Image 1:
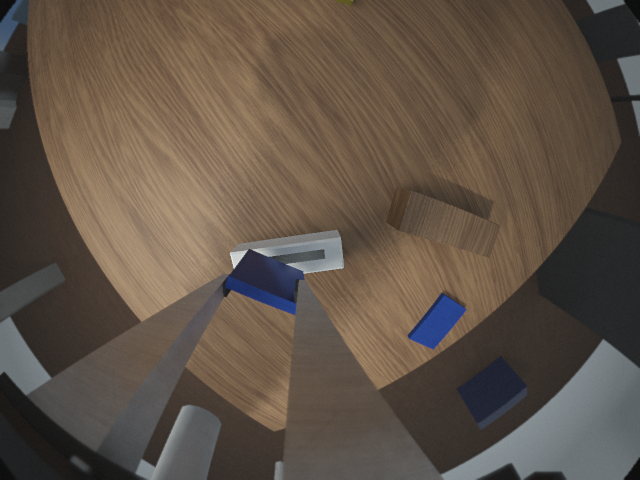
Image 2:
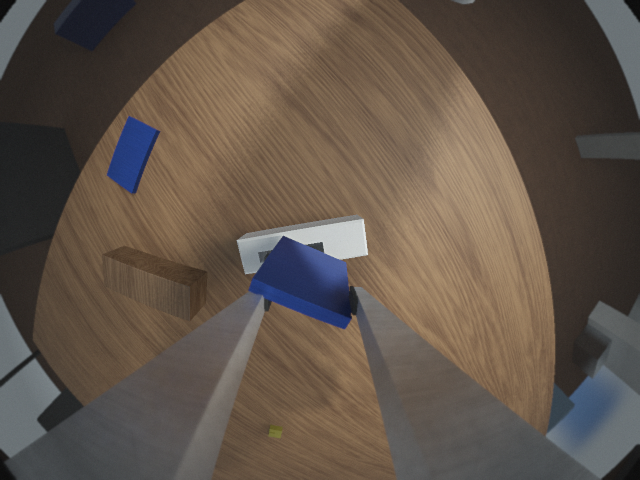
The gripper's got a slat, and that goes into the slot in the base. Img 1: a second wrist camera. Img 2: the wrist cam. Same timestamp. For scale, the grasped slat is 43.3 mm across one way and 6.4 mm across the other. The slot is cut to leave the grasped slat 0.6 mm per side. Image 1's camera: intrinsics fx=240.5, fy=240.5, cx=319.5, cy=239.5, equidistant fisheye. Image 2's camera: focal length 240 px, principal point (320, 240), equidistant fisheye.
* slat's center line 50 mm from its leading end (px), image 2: (303, 292)

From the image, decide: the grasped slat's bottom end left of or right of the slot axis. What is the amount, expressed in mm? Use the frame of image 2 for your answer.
right, 14.2 mm

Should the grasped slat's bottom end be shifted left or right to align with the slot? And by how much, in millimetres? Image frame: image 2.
left, 14.2 mm
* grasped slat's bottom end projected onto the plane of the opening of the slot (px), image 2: (313, 249)

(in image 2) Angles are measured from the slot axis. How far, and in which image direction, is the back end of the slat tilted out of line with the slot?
3° to the left
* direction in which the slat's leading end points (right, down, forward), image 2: [0.06, -0.29, 0.95]
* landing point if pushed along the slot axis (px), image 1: (276, 259)
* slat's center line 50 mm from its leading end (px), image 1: (268, 290)

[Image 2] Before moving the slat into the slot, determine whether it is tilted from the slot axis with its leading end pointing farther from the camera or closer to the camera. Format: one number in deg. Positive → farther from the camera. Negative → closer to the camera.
-5

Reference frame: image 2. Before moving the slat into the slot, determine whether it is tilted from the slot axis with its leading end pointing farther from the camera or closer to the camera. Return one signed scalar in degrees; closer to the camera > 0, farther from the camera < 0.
5

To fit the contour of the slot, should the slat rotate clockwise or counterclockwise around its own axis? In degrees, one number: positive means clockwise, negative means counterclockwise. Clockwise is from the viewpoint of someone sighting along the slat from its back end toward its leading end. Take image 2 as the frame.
-33
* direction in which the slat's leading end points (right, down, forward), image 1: [-0.12, -0.19, 0.98]
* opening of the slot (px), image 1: (295, 257)
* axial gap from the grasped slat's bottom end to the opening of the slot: 8.5 mm
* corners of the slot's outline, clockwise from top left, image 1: (266, 257), (324, 249), (325, 258), (268, 266)
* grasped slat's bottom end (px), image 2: (312, 253)
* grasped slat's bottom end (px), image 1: (274, 263)
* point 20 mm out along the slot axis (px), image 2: (287, 261)
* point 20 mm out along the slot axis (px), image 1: (294, 267)

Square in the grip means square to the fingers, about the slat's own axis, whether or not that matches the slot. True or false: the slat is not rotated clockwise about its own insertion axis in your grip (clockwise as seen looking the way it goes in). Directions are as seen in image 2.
False

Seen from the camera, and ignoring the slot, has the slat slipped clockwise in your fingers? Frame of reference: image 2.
Yes

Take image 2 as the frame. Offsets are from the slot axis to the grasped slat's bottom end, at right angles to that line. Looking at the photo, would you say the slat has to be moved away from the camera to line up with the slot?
Yes
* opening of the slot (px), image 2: (290, 252)
